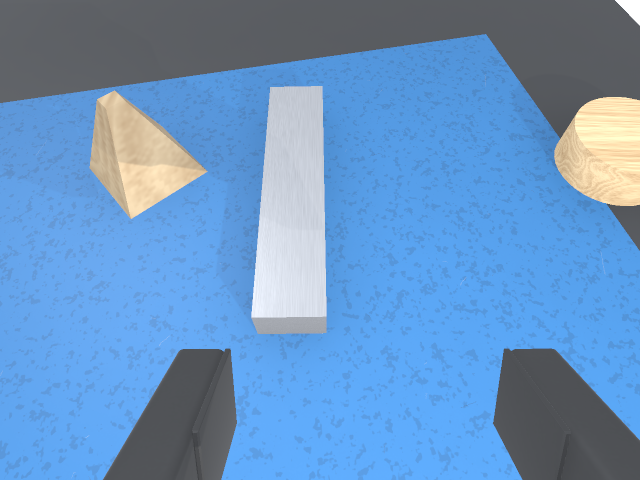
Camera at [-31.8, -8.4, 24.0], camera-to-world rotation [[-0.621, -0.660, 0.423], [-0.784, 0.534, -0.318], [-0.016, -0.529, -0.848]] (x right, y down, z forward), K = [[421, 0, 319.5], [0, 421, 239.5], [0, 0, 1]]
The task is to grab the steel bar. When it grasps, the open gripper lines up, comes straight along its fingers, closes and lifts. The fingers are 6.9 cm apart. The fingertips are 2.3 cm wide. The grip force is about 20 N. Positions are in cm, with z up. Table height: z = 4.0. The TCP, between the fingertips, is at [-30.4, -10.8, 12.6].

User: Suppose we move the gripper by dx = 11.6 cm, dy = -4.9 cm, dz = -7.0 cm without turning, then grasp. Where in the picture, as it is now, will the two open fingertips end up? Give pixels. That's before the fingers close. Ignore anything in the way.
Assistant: [220, 191] and [344, 190]

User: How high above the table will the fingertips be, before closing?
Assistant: 1.6 cm

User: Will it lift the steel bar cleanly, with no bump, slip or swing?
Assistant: Yes.
